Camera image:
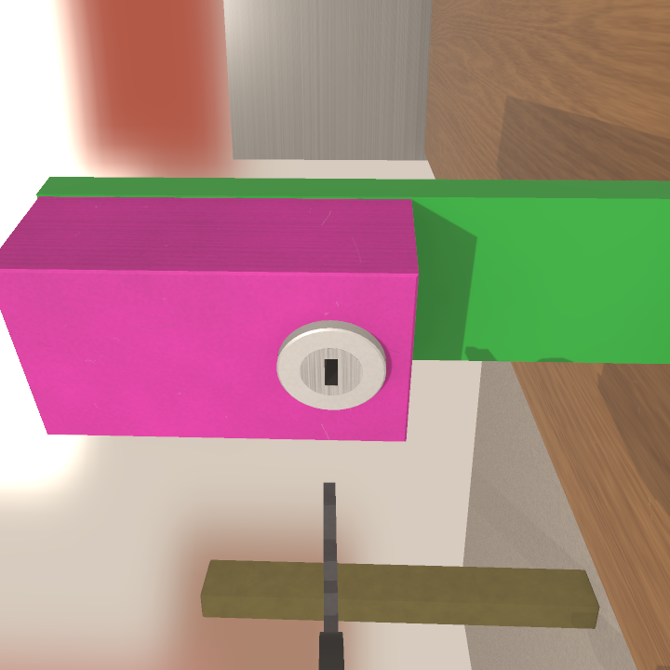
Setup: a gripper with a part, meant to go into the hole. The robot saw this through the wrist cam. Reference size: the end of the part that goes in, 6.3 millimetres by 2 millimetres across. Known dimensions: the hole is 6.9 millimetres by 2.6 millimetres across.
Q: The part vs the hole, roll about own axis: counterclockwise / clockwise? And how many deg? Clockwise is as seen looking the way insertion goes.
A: 1° clockwise
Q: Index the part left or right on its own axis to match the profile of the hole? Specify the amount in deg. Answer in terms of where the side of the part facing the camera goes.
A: 1° left
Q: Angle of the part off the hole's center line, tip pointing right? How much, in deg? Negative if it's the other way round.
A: -3
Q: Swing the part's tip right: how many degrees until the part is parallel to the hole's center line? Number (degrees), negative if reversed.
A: 3
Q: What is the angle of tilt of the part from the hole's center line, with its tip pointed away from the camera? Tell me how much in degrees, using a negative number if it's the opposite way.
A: -4
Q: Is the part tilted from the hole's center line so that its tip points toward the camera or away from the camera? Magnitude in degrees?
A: 4° toward
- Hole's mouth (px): (331, 372)
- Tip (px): (329, 485)
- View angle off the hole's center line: 42°
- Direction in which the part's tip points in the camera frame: [-0.01, -0.68, 0.73]
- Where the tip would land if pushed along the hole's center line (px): (335, 370)
